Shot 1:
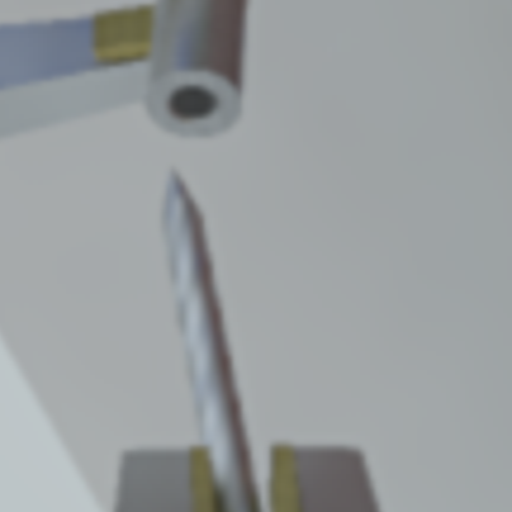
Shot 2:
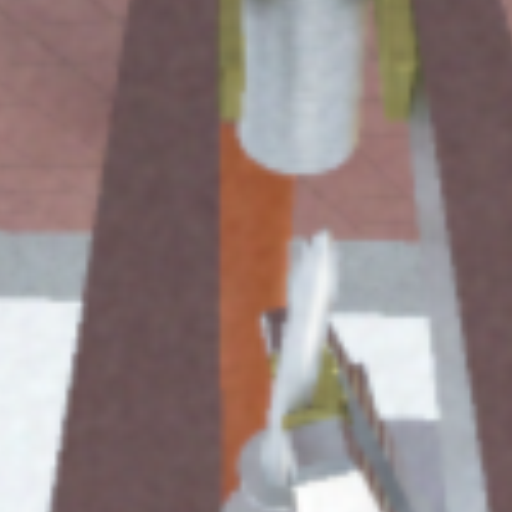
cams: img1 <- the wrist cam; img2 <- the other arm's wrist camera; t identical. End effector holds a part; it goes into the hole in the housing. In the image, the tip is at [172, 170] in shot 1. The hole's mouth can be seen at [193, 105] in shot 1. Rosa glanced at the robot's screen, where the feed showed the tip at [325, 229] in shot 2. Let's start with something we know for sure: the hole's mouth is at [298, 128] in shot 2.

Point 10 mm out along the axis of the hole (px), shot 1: [188, 163]
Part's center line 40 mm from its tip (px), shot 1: [227, 455]
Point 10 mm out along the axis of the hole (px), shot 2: [294, 194]
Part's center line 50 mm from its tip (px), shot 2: [289, 414]
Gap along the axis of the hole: 14 mm
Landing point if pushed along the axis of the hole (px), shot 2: [331, 137]
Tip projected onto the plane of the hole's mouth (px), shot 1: [179, 86]
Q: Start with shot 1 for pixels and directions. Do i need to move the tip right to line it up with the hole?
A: Yes
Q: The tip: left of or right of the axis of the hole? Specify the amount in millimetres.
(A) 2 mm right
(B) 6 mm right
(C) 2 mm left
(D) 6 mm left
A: C
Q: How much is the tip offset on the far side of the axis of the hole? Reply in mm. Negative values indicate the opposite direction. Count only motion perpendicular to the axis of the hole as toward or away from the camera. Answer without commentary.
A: -3
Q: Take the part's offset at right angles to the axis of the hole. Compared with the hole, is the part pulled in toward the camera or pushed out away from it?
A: Pulled in
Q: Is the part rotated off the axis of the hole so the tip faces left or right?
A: Left
